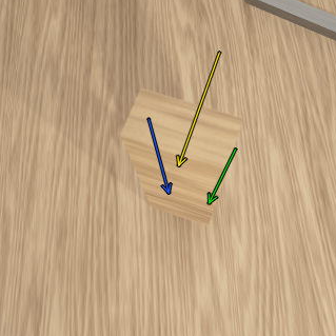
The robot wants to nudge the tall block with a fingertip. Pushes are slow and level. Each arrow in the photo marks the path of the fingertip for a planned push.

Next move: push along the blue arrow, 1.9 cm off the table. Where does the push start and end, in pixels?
From (148, 118) to (168, 192)

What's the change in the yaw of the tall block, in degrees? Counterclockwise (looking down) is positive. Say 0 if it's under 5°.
28
